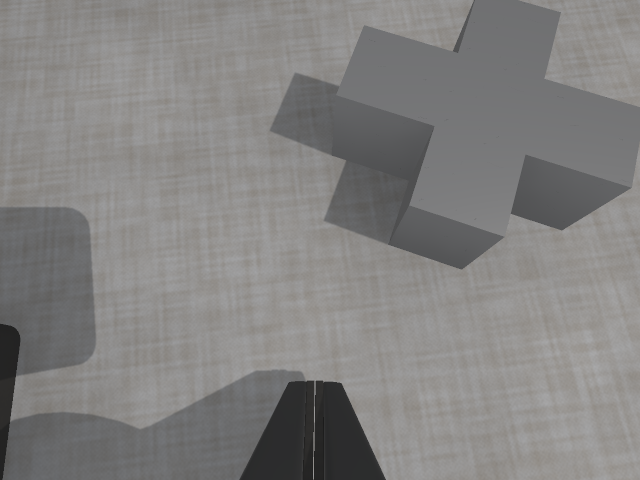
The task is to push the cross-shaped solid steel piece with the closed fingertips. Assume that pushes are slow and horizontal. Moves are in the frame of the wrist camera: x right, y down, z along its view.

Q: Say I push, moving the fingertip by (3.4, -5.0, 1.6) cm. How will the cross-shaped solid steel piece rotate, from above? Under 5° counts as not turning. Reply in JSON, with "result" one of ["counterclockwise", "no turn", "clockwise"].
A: {"result": "no turn"}
